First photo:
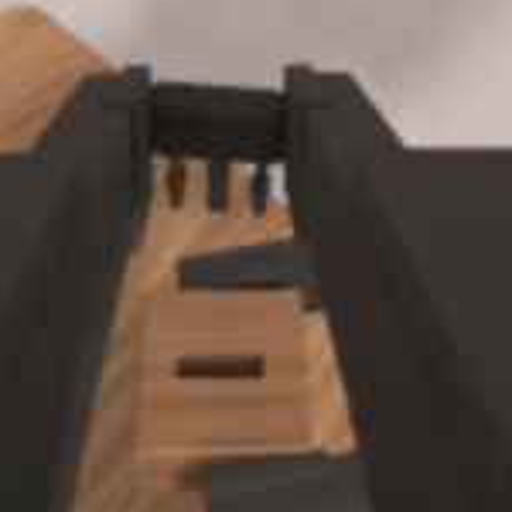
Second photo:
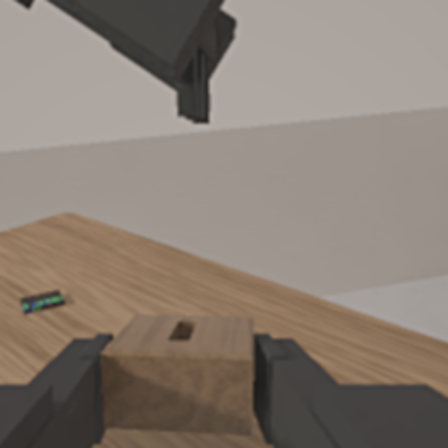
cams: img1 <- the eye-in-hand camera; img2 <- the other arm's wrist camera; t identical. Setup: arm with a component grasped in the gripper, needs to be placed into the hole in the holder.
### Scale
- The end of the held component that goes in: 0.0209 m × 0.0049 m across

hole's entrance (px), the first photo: (219, 366)
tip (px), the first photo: (218, 203)
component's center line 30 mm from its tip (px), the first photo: (218, 102)
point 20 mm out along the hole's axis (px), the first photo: (219, 324)
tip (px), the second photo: (194, 120)
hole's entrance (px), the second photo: (183, 330)
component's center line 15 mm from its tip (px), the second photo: (194, 61)
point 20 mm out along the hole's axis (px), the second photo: (182, 265)
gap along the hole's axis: 61 mm
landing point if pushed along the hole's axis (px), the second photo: (195, 330)
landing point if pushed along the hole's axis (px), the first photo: (220, 351)

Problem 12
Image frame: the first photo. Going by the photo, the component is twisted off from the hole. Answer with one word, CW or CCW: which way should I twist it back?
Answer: CCW

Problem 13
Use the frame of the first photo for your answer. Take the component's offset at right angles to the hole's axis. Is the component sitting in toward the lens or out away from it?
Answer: out

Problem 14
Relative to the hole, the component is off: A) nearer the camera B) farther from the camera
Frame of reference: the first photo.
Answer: B

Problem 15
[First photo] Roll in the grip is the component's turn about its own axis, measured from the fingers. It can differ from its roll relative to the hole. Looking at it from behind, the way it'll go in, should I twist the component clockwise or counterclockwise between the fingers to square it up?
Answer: counterclockwise
